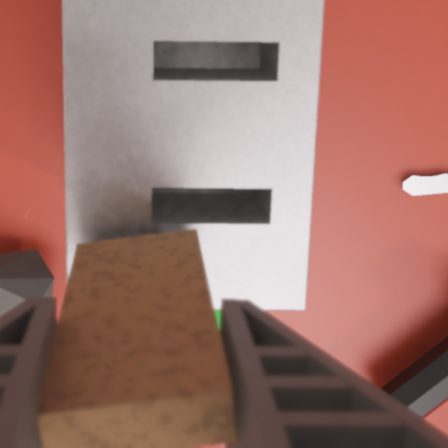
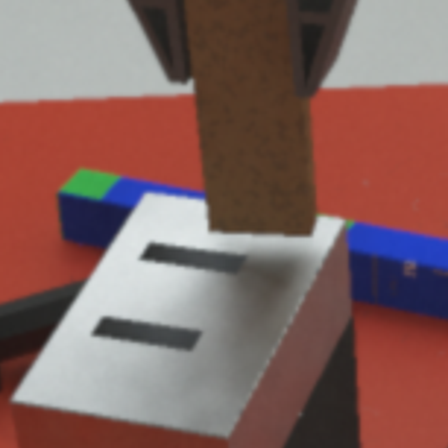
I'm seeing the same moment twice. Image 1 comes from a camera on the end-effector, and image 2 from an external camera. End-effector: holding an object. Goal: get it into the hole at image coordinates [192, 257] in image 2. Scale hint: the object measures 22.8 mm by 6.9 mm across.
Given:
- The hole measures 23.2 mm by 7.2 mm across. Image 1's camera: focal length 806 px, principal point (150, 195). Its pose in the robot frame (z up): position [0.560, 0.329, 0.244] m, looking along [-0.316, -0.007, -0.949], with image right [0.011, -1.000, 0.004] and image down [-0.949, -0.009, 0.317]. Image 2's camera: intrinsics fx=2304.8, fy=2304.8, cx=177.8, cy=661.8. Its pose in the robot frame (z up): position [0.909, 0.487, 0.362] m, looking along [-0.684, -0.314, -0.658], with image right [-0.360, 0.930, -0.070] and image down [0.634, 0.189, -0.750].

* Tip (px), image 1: (139, 253)
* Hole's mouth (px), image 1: (211, 206)
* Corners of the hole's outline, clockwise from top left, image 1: (151, 187), (272, 188), (270, 224), (151, 223)
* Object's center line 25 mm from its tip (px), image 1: (138, 305)
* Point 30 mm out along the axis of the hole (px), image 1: (226, 256)
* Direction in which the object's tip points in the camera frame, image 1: [-0.01, -0.26, 0.97]
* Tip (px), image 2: (263, 226)
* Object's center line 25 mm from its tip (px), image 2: (254, 126)
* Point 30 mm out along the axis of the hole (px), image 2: (179, 139)
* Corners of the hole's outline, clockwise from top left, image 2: (149, 241), (247, 255), (236, 274), (137, 260)
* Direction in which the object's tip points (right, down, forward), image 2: [0.10, 0.71, 0.69]
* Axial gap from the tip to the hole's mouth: 4.8 mm
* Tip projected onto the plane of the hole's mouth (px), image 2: (264, 245)
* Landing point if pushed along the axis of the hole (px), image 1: (139, 245)

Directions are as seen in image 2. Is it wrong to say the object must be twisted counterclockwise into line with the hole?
Yes

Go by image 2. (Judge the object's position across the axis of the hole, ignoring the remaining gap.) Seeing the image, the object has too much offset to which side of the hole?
The right

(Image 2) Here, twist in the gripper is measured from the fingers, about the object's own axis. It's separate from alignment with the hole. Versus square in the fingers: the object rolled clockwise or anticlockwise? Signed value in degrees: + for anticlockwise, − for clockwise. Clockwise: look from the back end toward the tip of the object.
8

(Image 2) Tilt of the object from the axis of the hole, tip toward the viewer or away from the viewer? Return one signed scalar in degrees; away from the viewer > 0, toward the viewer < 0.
-1

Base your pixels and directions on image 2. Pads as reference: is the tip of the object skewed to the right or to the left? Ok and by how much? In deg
0°

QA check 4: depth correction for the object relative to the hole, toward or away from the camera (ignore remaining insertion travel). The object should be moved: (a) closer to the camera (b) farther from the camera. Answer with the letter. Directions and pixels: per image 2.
a

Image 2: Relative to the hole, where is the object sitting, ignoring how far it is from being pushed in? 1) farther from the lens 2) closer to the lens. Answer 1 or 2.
1

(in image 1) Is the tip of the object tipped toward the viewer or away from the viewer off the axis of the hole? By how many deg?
1° toward
